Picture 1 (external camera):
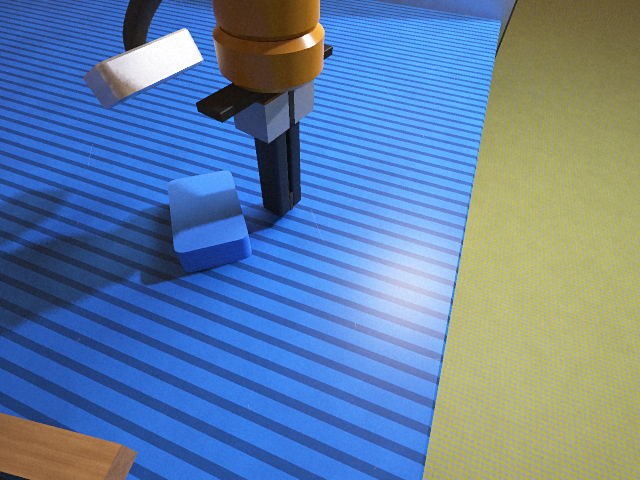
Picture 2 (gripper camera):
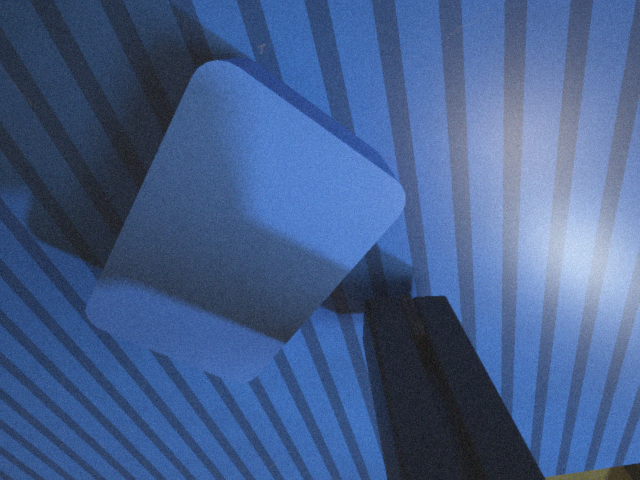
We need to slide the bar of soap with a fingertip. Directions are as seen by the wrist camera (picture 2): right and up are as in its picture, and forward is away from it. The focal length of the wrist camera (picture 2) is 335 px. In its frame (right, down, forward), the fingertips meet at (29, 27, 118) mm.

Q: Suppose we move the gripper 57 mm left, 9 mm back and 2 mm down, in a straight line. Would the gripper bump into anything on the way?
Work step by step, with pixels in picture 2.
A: Path of the gripper's tip: (402, 317) to (233, 330)
Height above the table: 8 mm to 16 mm
After 24 mm, a finger hits the bar of soap at (294, 332).
Answer: Yes

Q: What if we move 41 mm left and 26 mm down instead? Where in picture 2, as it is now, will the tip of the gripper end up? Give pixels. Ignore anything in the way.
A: (286, 391)

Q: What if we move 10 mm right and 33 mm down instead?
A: (429, 410)
